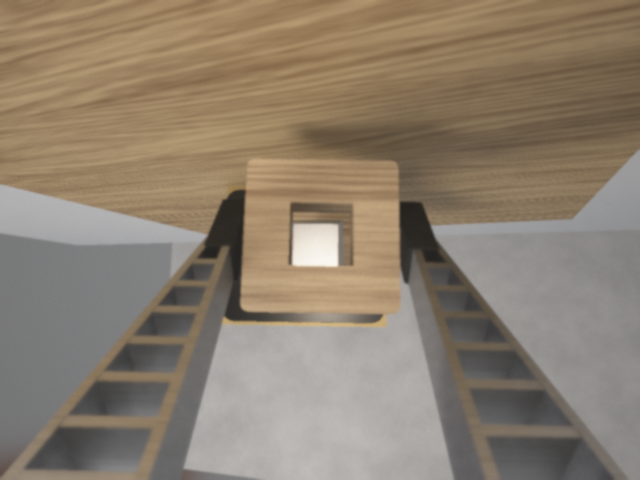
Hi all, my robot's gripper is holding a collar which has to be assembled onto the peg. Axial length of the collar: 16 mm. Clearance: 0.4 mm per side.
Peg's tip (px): x=315, y=246
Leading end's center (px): x=321, y=241
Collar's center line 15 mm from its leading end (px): x=321, y=234
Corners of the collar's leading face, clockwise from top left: x=253, y=172, x=391, y=174, x=393, y=314, x=247, y=311
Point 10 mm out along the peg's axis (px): x=314, y=242
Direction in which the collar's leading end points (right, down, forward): [0.01, 0.19, 0.98]
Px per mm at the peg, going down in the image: 2.6

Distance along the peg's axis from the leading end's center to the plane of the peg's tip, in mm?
Hard to tell when looking along the axis: about 0 to 11 mm. A side view would settle it.
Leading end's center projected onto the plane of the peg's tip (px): x=321, y=242

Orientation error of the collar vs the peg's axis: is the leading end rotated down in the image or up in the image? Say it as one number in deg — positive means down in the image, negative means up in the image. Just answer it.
1.8

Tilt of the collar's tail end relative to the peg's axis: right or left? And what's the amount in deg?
Right, 1.6°

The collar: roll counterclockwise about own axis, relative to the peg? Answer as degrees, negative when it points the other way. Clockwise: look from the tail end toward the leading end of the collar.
-0.2

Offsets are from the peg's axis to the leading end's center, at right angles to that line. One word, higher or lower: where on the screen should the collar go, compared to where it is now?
lower

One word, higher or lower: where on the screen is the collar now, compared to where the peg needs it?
higher
